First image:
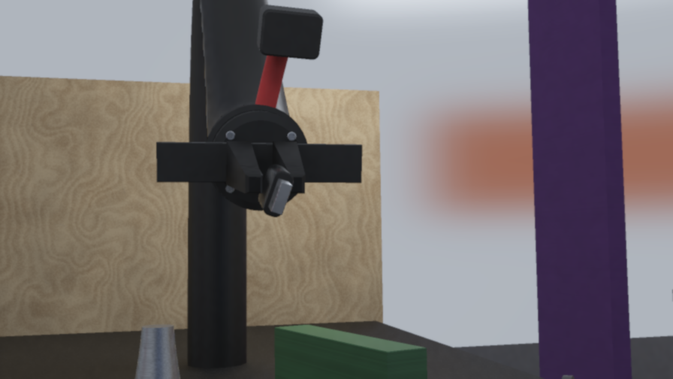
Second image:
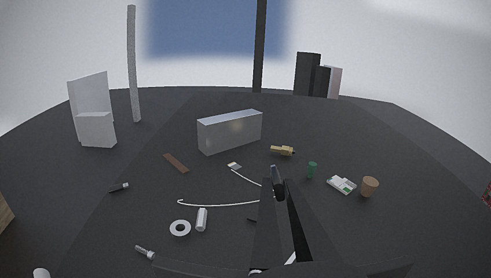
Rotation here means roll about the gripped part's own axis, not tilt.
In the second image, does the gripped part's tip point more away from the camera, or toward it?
Away
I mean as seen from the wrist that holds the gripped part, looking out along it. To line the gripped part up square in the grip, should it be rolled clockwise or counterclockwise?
Clockwise
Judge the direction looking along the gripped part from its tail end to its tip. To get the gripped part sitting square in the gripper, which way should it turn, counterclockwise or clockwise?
Clockwise
